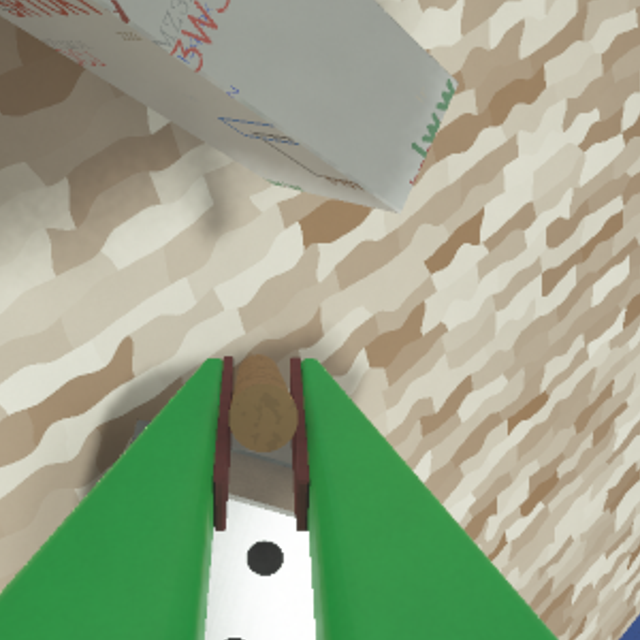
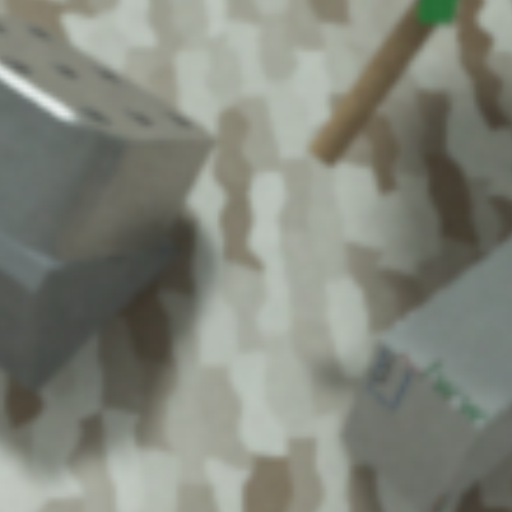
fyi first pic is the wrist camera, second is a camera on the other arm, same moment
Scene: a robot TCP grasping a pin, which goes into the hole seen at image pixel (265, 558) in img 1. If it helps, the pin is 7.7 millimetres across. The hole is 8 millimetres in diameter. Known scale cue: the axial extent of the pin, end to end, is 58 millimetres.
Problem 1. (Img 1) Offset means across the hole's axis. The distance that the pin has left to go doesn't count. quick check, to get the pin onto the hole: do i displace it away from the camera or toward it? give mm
away from the camera, 41.3 mm
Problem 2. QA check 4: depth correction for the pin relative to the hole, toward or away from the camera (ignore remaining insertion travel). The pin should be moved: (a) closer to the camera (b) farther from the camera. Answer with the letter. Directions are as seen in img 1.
b
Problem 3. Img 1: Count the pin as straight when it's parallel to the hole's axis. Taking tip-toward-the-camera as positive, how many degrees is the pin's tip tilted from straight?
-6.4 degrees
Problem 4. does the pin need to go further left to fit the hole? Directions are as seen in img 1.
no
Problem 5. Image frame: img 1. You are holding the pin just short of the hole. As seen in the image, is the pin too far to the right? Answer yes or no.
No
